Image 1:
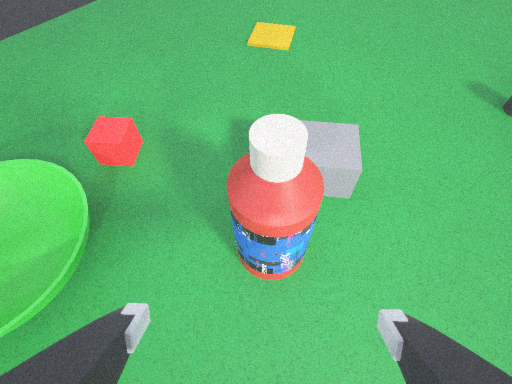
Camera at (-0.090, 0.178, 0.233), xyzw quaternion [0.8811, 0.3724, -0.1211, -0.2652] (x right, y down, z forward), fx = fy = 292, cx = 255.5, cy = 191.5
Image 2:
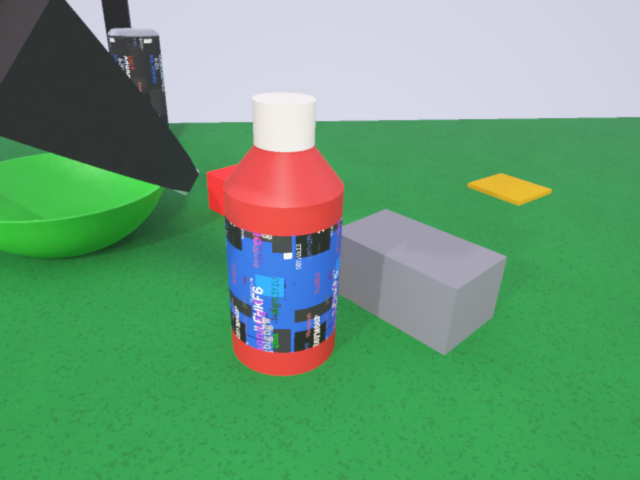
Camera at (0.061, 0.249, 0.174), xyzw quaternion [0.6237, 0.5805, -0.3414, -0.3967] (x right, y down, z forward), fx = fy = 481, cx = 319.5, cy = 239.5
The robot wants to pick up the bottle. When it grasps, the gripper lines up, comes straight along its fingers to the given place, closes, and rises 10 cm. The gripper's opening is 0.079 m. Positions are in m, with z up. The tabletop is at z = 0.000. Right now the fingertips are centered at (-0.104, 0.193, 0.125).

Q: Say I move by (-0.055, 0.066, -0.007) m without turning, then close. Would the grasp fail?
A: No

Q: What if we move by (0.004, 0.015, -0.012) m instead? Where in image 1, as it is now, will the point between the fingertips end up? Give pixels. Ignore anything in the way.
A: (296, 302)
